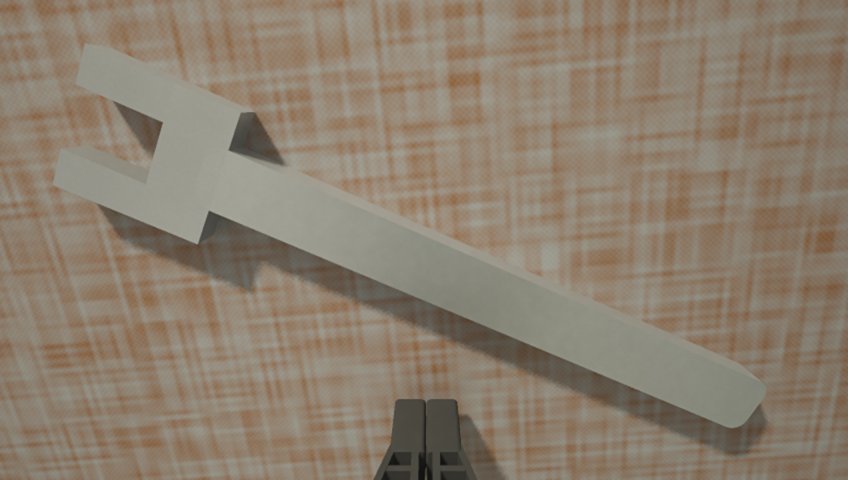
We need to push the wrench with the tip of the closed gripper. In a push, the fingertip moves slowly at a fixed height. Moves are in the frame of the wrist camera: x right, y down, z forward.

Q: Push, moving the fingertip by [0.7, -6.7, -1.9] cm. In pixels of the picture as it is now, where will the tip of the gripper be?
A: [458, 164]

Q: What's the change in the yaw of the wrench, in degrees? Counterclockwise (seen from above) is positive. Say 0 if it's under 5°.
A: 28

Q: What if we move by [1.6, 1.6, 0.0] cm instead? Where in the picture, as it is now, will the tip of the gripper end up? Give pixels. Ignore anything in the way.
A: [482, 476]
